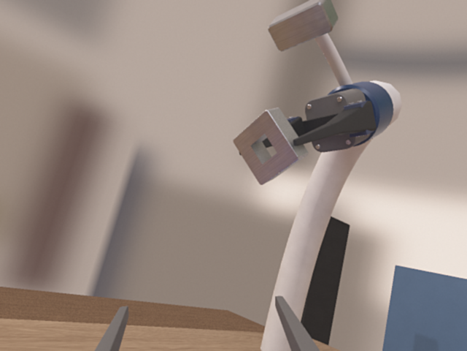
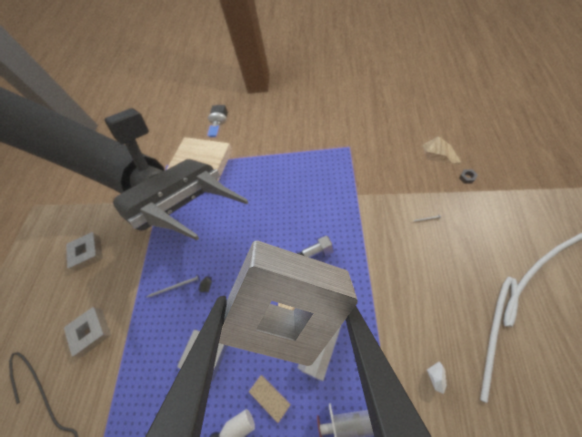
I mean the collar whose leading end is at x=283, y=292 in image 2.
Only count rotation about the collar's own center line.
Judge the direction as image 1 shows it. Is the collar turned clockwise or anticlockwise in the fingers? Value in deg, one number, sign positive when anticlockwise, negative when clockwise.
24
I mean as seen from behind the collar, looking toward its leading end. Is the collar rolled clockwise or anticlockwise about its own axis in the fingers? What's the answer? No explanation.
clockwise
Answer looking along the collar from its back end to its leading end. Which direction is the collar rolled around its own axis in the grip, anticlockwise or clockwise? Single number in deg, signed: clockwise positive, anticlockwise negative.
24
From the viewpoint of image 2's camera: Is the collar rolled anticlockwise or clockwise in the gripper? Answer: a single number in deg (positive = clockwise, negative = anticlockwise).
24
